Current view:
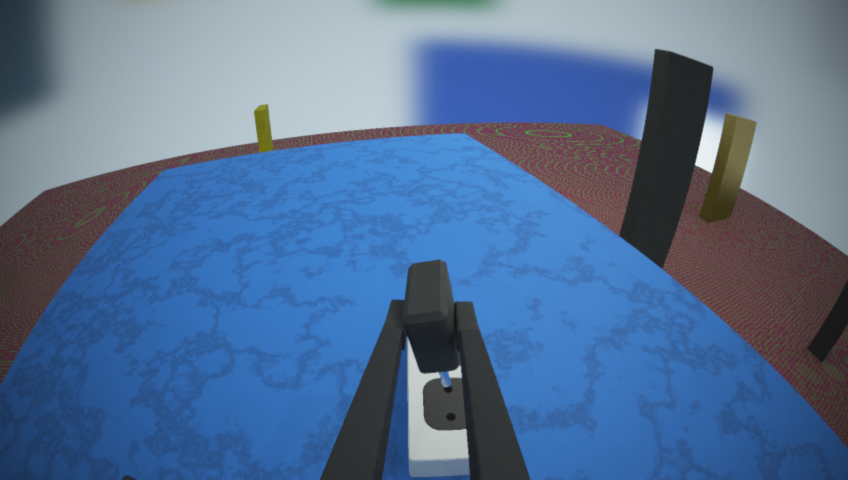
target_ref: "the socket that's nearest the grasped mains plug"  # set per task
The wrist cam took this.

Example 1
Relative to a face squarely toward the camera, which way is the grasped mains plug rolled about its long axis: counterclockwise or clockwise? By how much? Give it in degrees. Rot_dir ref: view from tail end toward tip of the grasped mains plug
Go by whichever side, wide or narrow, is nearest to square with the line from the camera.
11° clockwise
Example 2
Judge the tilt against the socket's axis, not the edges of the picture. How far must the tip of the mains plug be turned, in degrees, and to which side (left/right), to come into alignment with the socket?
12 degrees, left
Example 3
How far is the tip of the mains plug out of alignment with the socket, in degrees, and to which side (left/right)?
12 degrees, right
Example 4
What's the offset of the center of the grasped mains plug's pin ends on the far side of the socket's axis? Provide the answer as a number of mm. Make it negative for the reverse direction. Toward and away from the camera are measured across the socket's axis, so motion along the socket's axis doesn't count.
-1.6
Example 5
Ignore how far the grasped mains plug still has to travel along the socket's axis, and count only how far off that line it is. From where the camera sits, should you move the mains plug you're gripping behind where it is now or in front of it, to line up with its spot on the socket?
Behind
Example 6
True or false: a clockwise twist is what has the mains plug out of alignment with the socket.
True
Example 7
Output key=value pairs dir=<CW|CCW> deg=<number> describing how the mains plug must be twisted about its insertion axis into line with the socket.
dir=CCW deg=4
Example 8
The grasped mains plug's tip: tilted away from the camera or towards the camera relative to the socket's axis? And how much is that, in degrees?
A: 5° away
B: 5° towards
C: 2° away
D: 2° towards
C
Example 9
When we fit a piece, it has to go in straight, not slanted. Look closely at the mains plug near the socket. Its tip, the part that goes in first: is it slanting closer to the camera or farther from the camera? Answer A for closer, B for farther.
B
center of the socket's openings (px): (449, 402)
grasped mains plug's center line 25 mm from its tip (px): (437, 334)
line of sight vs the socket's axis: 34°
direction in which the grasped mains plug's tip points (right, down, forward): [0.20, 0.84, 0.50]
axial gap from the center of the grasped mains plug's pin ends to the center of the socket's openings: 32.1 mm
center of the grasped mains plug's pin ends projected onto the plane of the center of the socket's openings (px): (443, 404)
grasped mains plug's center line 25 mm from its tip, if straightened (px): (449, 332)
